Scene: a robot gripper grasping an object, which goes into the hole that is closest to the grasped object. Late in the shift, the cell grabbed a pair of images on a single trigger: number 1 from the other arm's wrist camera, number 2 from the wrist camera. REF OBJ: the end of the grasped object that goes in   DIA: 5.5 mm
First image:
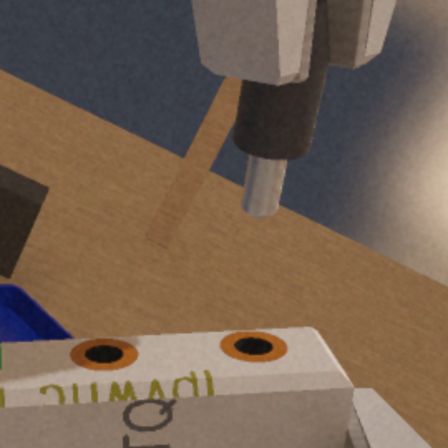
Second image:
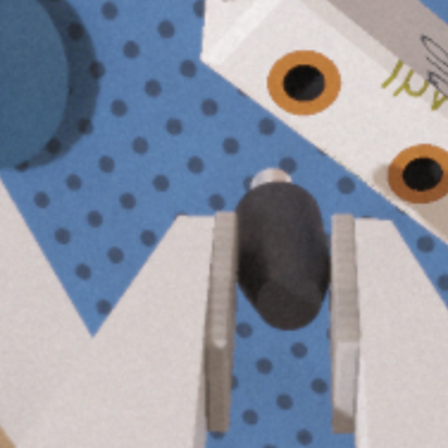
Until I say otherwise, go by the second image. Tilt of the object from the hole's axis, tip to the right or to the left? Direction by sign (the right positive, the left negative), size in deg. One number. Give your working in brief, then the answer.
Tip at (271, 185)
30 mm back along its center line: (288, 297)
If it were straight, that would be at (271, 333)
The difference has a component of 18.2 px to the right
At about 8.97 px/mm, that's 18.2 / 8.97 = 2.0 mm
Its tail end leans asin(2.0 / 30) = 4° that way, so its tip points to the left
Final answer: -4

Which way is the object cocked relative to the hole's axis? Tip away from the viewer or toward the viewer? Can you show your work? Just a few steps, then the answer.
Tip at (271, 185)
30 mm back along its center line: (288, 297)
If it were straight, that would be at (271, 333)
The difference has a component of 33.1 px toward the viewer
At about 7.02 px/mm, that's 33.1 / 7.02 = 4.7 mm
Its tail end leans asin(4.7 / 30) = 9° that way, so its tip points away from the viewer
Final answer: Away

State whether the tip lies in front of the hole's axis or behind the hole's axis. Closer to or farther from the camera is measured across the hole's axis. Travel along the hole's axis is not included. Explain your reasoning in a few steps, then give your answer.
The second image: tip at (271, 185), hole at (304, 83)
The first image: tip at (258, 211), hole at (253, 346)
Let g be the gap along the axis, d the offset away from the second image's camera, and s the offset to the right in the second image
s ≈ -4.7 mm
In the second image it looks 13.0 mm out along the axis: 0.49 g + 0.87 d + 0.02 s = 13.0
In the first image it looks 20.2 mm out along the axis: 0.89 g + 0.25 d - 0.39 s = 20.2
Solving: g = 19.5 mm, d = 4.1 mm
Final answer: Behind

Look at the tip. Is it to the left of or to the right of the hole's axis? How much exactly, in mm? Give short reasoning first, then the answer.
Tip at (271, 185), hole at (304, 83)
Gap along the axis ≈ 19.5 mm
Pushed straight in, it lands at (271, 109)
Its miss has a component of 33.1 px to the left
Scale that way ≈ 7.05 px/mm
Offset = 33.1 / 7.05 = 4.7 mm
Final answer: Left, 4.7 mm
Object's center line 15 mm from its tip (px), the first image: (276, 116)
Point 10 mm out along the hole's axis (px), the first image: (258, 287)
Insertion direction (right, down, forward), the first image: [0.01, 0.86, 0.51]
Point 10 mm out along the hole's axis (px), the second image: (305, 119)
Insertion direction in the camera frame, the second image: [-0.03, -0.58, 0.81]
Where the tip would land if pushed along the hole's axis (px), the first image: (248, 328)

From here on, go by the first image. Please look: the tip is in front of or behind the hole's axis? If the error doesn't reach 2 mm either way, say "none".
Behind
